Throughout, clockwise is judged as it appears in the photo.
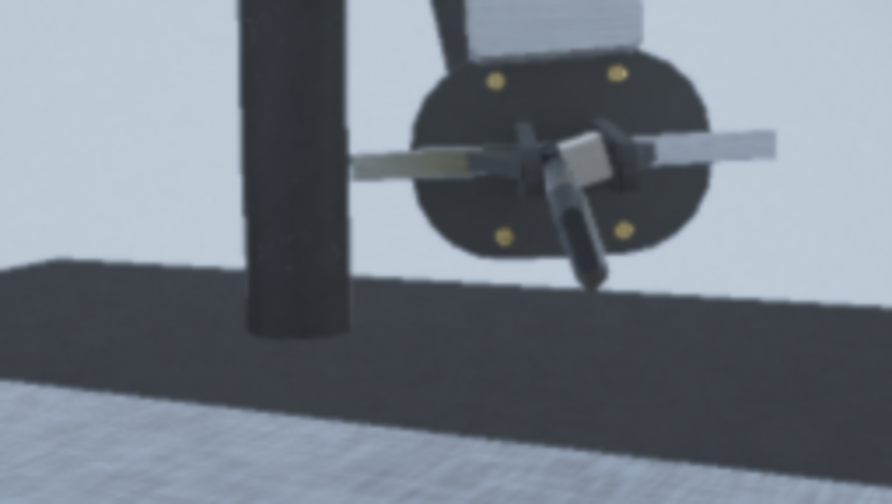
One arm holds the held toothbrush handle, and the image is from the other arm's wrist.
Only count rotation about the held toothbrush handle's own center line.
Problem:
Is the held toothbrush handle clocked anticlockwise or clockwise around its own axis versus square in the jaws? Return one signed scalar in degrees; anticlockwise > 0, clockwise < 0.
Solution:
16.2
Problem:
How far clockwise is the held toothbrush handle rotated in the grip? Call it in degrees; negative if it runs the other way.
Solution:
-16.2
